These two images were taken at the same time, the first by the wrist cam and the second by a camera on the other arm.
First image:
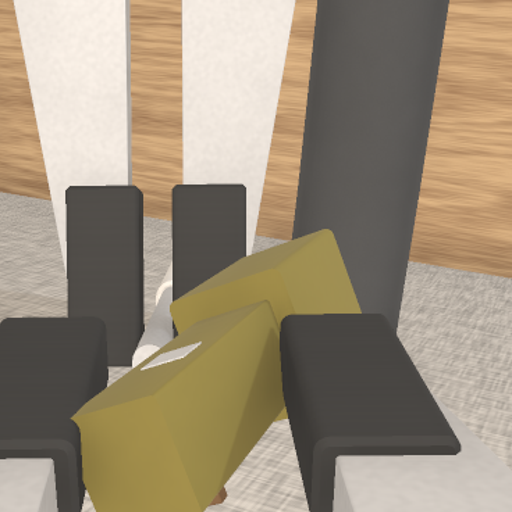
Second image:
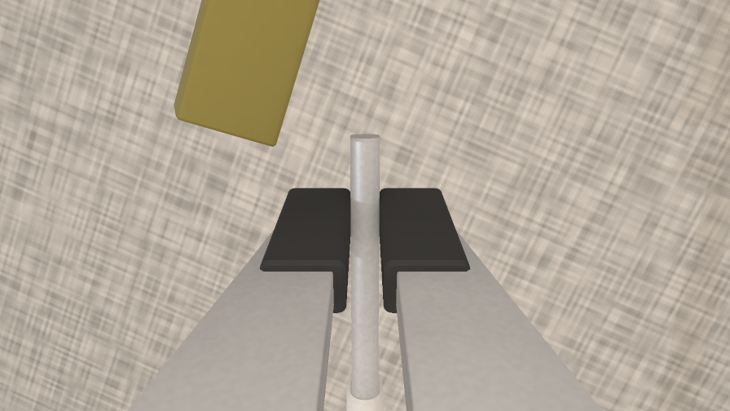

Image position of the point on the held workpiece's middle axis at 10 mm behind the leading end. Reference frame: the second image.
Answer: [242, 52]
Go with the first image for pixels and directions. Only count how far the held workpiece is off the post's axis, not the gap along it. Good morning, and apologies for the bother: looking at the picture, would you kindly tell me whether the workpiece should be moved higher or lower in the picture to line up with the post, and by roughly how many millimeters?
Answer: Lower, by 9.8 mm
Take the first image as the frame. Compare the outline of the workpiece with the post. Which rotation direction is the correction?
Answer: Clockwise
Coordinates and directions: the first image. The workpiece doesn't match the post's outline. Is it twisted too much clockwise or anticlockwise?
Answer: anticlockwise
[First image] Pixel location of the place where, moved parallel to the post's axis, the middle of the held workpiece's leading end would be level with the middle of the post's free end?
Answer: [302, 296]
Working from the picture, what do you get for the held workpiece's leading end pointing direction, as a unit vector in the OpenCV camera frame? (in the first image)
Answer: [0.38, -0.29, 0.88]
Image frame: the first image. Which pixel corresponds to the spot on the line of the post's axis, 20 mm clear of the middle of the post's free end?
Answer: [131, 420]
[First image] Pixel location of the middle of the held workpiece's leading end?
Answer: [304, 299]
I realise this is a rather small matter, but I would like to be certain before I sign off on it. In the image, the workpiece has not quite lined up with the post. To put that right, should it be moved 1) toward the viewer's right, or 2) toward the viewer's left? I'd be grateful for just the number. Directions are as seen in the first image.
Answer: 2
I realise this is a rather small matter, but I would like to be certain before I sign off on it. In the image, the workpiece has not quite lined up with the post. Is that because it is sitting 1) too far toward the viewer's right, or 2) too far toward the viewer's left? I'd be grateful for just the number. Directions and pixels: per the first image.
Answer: 1
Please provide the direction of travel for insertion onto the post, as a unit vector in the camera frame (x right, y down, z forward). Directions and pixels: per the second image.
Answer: [0.00, 0.97, 0.24]
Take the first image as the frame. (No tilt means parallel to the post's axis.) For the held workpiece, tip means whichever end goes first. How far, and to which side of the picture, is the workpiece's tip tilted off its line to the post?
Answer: 18° to the right
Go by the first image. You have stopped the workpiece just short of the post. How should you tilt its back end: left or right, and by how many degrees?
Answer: Right, 18°
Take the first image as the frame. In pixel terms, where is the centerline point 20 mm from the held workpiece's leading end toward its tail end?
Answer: [254, 347]
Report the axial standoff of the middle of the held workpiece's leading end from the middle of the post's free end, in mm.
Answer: 2.3
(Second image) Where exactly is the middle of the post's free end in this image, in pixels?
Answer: [365, 136]
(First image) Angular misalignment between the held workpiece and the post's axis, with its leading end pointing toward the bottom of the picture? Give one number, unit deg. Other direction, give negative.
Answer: -4
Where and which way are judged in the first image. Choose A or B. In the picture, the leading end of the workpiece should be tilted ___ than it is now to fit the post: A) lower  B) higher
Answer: A
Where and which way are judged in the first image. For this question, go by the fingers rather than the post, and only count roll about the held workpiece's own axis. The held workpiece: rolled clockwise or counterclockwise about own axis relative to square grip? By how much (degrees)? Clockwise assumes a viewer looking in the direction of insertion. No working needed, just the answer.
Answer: 22° counterclockwise
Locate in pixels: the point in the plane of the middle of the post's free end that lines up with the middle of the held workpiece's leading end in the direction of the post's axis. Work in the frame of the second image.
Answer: [223, 143]
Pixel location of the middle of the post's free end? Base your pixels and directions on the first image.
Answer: [150, 370]
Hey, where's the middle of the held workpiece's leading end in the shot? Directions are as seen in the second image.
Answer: [221, 126]
